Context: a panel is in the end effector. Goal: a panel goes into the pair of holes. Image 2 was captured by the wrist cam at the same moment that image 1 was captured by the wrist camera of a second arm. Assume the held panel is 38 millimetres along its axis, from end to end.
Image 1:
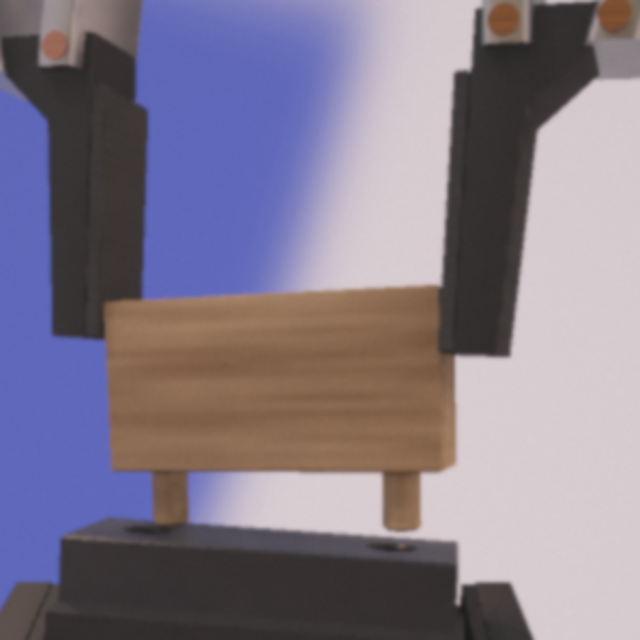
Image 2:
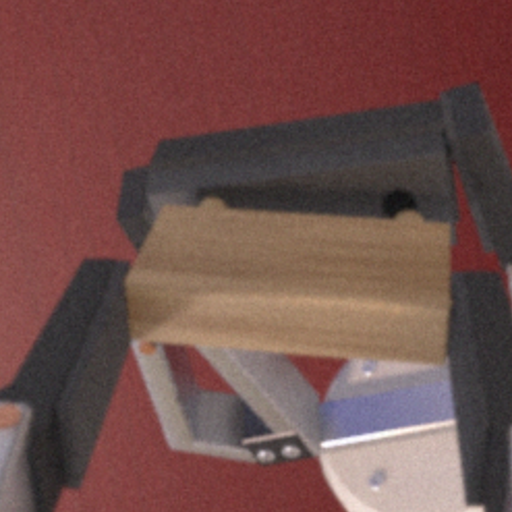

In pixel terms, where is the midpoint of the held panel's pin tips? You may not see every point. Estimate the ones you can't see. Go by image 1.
x=282, y=526
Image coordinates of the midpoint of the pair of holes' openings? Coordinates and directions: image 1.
x=267, y=538
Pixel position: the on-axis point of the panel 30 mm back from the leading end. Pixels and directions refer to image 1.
x=277, y=346
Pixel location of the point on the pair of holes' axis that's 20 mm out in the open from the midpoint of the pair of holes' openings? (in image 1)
x=273, y=418
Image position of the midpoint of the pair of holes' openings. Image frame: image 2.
x=302, y=219
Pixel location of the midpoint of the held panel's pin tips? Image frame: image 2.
x=310, y=216
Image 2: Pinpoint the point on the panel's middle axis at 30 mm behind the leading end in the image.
x=290, y=298
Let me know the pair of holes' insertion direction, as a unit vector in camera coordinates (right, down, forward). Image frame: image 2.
[0.06, -0.43, 0.90]
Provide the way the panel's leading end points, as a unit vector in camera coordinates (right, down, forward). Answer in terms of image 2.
[0.13, -0.44, 0.89]
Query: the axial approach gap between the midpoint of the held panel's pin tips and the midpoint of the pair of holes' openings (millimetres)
2 mm
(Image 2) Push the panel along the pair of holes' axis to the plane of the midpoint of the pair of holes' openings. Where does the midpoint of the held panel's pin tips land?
x=311, y=211
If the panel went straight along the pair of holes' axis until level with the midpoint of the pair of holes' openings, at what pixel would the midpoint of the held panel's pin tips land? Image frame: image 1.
x=282, y=537
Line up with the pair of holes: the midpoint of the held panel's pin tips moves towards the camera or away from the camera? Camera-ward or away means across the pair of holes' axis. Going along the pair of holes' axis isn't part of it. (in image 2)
Away
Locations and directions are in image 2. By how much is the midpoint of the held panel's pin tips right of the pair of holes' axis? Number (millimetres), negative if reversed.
+2
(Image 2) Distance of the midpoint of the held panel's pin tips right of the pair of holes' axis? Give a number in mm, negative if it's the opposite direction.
+2
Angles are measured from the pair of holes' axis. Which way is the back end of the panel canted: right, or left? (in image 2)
It's canted left.
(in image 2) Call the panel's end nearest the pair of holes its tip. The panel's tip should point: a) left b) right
a
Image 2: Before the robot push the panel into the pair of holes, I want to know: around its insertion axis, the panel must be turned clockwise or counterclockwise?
Counterclockwise
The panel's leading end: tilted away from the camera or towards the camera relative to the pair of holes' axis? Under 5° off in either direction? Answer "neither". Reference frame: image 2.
neither
